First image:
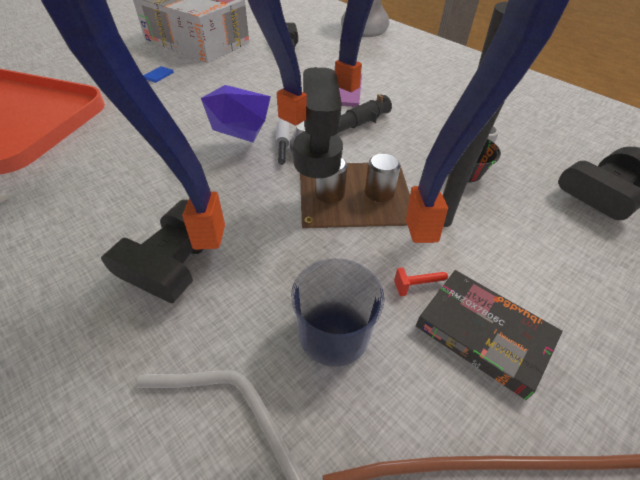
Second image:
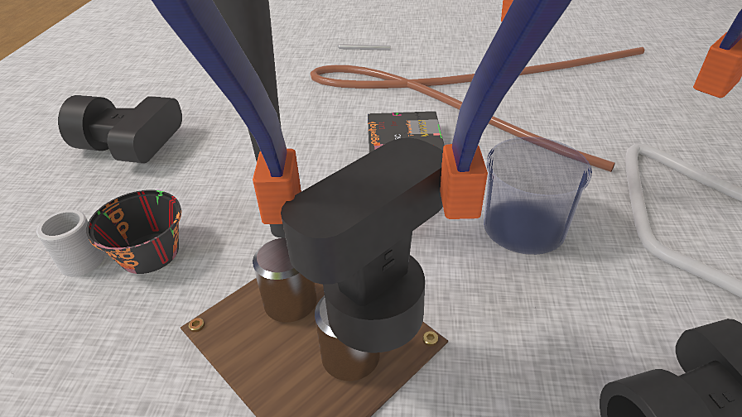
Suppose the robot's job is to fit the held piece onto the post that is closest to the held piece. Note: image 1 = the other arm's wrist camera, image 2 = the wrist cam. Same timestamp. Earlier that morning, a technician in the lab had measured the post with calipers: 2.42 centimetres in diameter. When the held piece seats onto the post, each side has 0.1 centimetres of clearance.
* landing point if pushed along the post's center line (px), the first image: (317, 166)
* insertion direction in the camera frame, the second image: [0.02, 0.76, 0.65]
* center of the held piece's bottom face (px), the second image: (375, 312)
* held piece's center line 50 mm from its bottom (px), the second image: (369, 205)
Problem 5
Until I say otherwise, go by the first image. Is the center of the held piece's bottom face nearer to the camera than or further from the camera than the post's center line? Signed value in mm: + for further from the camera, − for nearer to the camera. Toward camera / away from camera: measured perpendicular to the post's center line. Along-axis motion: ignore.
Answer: -5.6
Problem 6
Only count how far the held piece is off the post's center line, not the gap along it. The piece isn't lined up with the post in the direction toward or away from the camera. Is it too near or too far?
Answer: Too near
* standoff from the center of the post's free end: 2.9 mm
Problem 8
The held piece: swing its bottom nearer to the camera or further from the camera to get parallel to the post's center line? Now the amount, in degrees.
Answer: 0 deg
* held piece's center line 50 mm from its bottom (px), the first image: (320, 100)
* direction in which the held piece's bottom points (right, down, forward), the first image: [-0.05, 0.67, 0.74]
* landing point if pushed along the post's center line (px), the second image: (375, 317)
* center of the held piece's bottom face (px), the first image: (317, 163)
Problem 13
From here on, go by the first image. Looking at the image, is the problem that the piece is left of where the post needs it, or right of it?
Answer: It's left of it.
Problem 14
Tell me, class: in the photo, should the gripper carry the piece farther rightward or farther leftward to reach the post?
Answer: It should carry it farther rightward.
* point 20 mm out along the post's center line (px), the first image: (332, 139)
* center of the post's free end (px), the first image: (331, 162)
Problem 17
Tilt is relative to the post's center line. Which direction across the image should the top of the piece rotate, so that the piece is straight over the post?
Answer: Left
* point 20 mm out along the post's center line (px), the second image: (343, 272)
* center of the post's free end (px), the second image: (346, 308)
